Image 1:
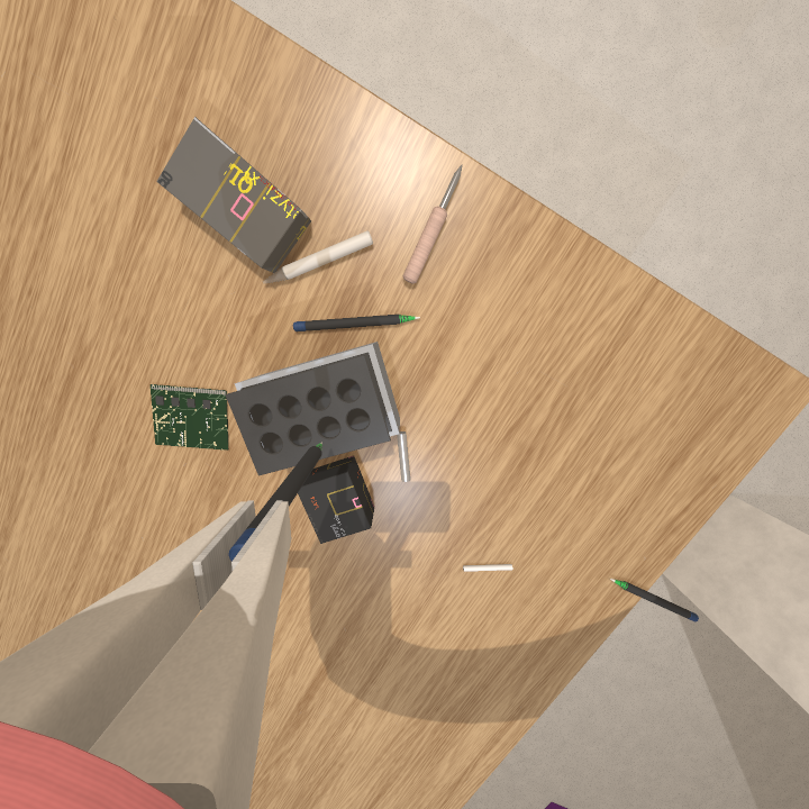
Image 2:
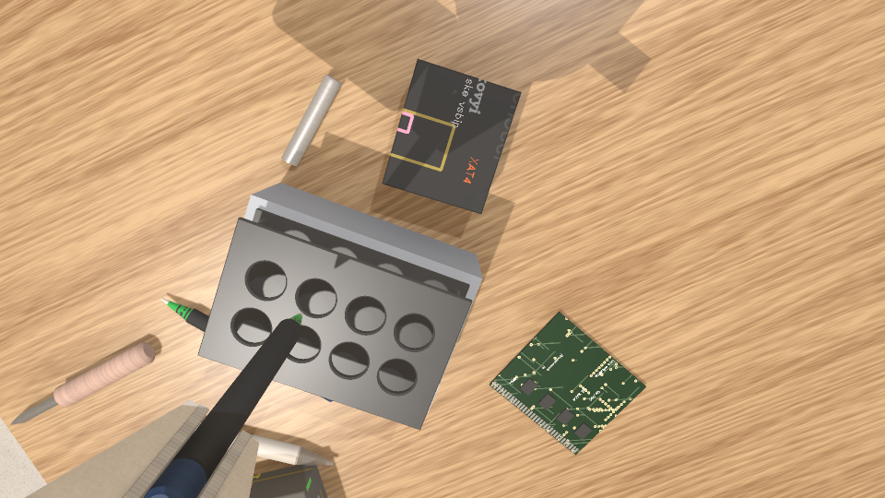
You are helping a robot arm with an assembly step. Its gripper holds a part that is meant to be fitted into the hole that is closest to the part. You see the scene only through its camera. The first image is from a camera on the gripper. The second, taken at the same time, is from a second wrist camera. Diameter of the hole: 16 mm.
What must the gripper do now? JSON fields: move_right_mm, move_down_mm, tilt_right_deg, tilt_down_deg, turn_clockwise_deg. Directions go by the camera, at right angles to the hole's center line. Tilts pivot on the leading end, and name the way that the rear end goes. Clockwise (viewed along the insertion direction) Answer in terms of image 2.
{"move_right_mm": -0.2, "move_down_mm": 2.5, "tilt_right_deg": 0, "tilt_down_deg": 0, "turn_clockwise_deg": 0}
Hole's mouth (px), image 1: (328, 427)
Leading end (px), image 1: (322, 442)
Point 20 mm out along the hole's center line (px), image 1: (321, 437)
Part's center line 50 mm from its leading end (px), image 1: (297, 477)
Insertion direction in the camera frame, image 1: [0.00, -0.23, 0.97]
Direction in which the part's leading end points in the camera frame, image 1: [0.00, -0.23, 0.97]
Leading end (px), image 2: (301, 313)
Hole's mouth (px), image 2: (316, 298)
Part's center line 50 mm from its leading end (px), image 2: (259, 372)
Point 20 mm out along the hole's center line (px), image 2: (304, 314)
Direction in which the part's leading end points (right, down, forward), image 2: [0.00, -0.23, 0.97]
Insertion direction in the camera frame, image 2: [0.00, -0.23, 0.97]
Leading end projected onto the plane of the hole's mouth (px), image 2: (316, 292)
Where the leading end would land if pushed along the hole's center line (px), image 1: (330, 430)
